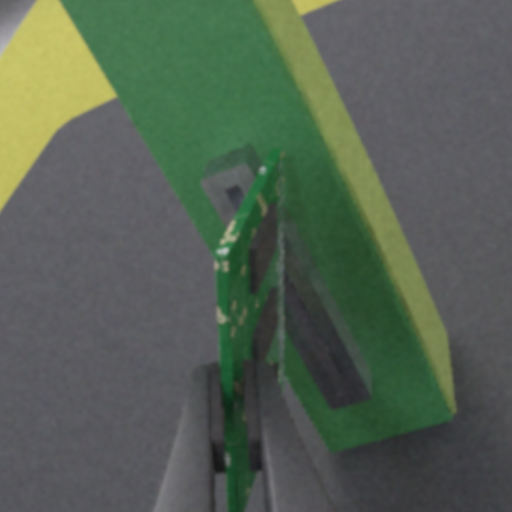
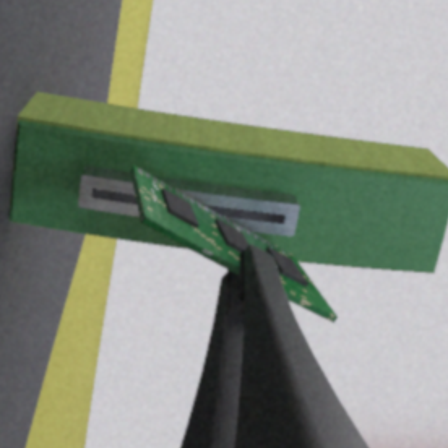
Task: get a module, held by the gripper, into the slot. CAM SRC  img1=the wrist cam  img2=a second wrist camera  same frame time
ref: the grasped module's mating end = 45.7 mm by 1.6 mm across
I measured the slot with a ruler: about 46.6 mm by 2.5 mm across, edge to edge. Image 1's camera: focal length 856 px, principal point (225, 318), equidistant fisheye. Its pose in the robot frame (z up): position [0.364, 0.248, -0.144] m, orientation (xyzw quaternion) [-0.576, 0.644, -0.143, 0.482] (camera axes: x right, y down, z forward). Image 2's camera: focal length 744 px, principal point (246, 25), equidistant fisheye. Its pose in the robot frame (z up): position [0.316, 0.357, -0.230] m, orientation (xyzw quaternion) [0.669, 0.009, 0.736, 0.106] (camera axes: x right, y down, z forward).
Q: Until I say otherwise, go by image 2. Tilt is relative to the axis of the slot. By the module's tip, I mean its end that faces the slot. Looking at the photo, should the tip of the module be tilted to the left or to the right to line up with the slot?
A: To the right.
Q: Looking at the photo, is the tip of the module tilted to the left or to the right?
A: To the left.
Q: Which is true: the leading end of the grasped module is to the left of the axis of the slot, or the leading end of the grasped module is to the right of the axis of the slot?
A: right
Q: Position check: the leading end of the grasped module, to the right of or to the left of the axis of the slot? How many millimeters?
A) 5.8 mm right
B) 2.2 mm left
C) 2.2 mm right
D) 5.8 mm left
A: A
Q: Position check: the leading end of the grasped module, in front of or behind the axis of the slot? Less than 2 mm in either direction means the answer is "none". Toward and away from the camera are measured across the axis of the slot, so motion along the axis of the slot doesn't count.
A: none
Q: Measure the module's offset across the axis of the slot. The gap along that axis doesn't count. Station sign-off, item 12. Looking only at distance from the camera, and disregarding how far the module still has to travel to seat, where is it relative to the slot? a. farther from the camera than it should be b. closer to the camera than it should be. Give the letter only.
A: a
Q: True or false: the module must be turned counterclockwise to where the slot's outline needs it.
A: True
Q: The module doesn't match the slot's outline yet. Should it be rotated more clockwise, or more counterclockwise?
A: It should be rotated more counterclockwise.
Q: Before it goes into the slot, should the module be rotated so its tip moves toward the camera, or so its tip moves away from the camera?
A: It should be rotated so its tip moves toward the camera.
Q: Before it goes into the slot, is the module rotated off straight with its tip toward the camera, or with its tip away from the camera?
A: It's rotated with its tip away from the camera.
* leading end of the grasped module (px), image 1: (278, 278)
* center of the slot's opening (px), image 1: (293, 298)
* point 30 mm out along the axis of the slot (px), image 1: (279, 422)
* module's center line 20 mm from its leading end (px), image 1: (252, 346)
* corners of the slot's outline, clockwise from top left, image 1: (224, 190), (238, 184), (352, 392), (339, 396)
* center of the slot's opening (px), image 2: (189, 207)
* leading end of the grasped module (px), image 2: (214, 215)
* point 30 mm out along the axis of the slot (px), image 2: (190, 263)
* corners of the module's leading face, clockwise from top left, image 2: (134, 165), (292, 253), (288, 259), (131, 171)
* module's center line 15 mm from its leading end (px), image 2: (226, 238)
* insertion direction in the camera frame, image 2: [-0.08, -0.14, 0.99]
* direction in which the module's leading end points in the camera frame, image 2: [-0.21, -0.09, 0.97]
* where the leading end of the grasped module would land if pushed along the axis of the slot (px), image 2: (213, 211)
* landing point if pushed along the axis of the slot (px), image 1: (279, 271)
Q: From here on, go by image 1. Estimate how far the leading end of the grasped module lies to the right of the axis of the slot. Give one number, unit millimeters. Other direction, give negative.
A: -2.8
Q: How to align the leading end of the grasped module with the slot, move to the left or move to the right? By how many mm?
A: right, 2.8 mm
